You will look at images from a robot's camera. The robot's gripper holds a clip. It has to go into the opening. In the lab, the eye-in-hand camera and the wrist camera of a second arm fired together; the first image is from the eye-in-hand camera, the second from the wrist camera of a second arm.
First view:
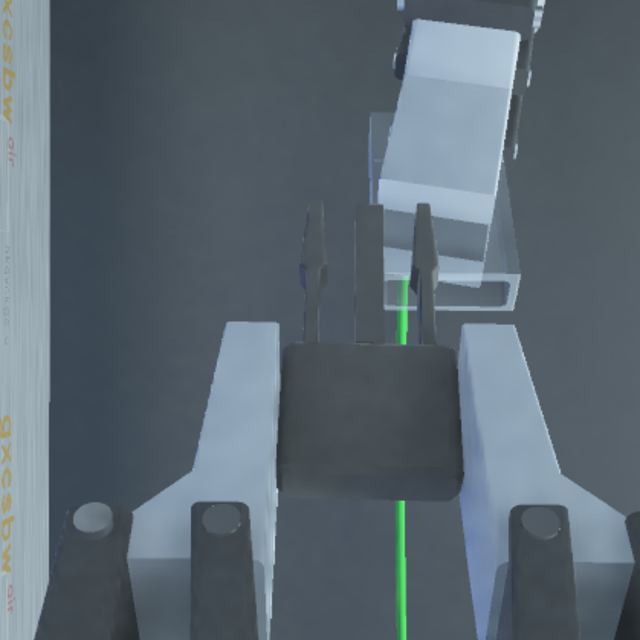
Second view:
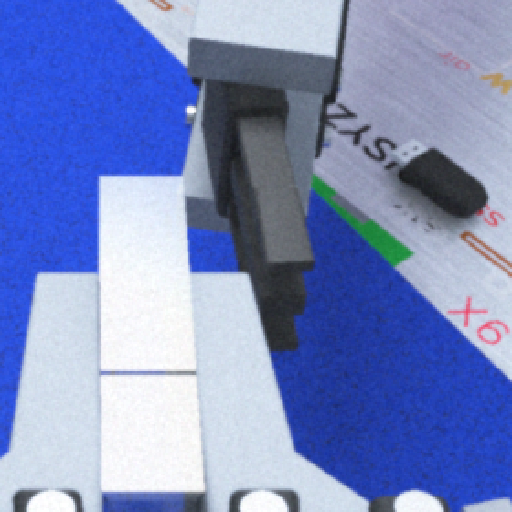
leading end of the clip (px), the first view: [368, 214]
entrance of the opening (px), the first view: [445, 293]
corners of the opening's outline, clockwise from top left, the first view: [383, 280], [511, 281], [506, 306], [381, 305]
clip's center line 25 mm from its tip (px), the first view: [368, 334]
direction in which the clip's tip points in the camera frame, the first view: [0.03, -0.79, 0.61]
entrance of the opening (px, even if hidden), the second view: [137, 242]
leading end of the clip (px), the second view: [282, 308]
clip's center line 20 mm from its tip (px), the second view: [261, 207]
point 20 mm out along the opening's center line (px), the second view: [134, 138]
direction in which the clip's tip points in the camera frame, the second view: [0.06, 0.73, -0.69]
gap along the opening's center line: 0.5 mm
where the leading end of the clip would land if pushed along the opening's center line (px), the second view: [283, 311]
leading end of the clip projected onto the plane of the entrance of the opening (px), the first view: [368, 212]
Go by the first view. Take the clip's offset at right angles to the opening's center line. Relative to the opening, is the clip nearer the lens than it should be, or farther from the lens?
Nearer
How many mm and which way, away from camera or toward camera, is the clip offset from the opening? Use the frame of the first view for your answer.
22.8 mm toward the camera.
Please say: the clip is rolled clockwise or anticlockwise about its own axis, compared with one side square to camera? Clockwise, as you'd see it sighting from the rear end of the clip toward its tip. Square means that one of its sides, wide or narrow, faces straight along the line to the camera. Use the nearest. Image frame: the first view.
clockwise
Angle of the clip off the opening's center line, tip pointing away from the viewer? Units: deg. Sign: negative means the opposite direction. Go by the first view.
-4
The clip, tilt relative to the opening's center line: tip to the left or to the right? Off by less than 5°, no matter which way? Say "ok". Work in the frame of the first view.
ok
